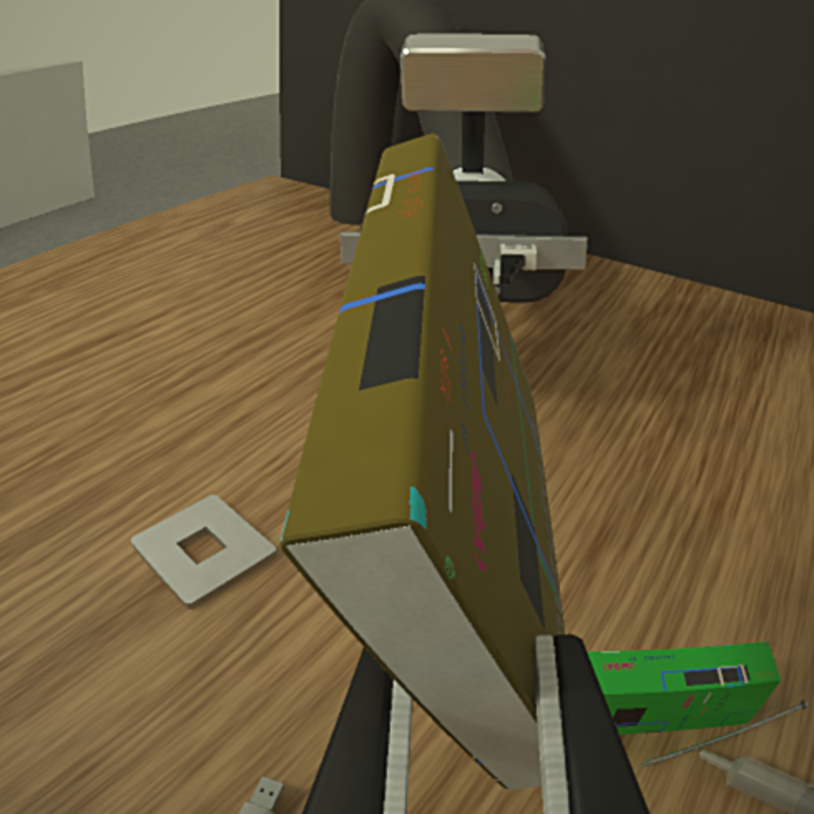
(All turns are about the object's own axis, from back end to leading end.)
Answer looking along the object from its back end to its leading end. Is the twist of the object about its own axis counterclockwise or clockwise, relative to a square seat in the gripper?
counterclockwise
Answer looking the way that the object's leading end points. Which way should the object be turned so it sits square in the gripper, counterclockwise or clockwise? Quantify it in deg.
19.6° clockwise
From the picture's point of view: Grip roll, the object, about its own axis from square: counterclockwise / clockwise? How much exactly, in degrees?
19.6° counterclockwise
